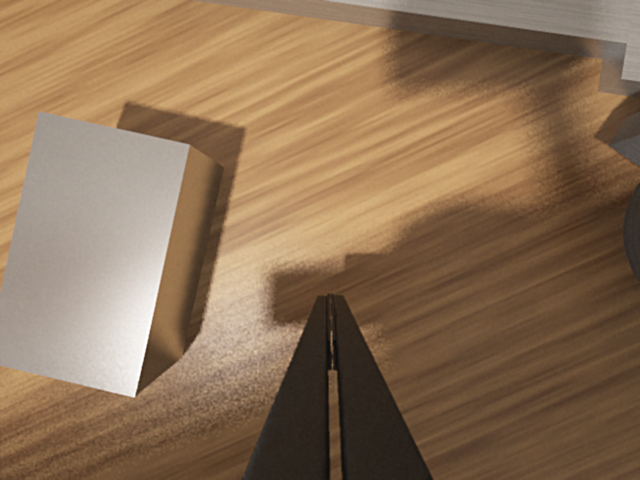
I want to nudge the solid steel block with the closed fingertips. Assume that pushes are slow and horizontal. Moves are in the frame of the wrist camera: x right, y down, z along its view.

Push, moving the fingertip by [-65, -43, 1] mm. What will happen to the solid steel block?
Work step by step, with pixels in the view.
The push goes from [330, 307] to [131, 173].
In the view, it goes mostly left.
The center of mass is at [120, 251]. Projected to the push's height, it's at [101, 253].
The push's line passes above the center of mass.
Pushing left, above the center of mass, turns it counterclockwise.
Answer: It slides, and turns counterclockwise by about 30° (seen from above).

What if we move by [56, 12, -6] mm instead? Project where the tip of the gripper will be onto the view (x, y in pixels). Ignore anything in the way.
[513, 348]
